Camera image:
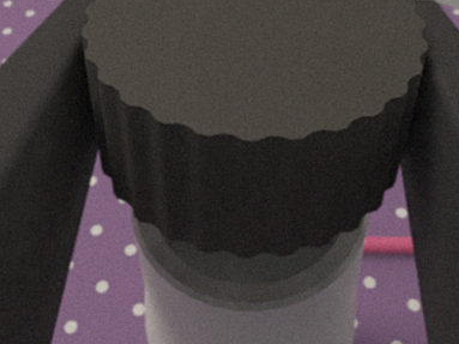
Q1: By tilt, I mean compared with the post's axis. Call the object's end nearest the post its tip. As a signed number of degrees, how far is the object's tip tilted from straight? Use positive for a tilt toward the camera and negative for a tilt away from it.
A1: +5°

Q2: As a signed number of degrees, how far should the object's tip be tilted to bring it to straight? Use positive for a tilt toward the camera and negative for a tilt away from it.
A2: -5°

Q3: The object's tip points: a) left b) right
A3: a

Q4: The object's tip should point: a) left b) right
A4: b
